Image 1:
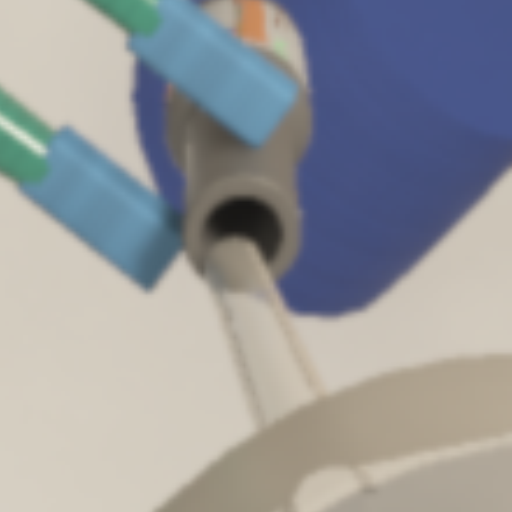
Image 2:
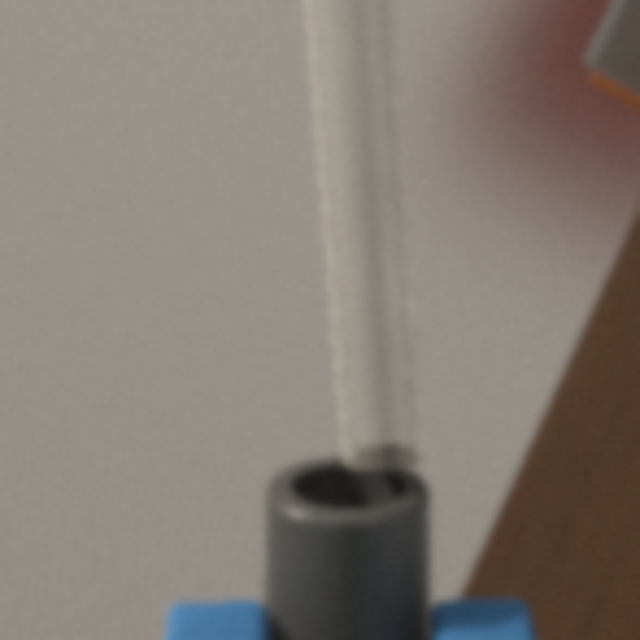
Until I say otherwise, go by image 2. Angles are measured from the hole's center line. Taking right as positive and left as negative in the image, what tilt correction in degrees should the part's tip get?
-4.6°
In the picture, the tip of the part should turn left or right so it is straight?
left
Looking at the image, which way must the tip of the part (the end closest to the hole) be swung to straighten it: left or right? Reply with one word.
left
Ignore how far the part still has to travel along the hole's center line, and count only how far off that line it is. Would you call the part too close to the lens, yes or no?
No
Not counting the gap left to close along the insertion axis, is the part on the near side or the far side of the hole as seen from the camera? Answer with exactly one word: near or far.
far
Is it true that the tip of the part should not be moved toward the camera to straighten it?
Yes
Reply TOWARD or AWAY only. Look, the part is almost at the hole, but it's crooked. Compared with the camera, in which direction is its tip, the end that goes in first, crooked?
TOWARD
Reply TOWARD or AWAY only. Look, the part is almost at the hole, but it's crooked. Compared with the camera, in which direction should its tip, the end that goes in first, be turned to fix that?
AWAY
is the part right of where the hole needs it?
yes
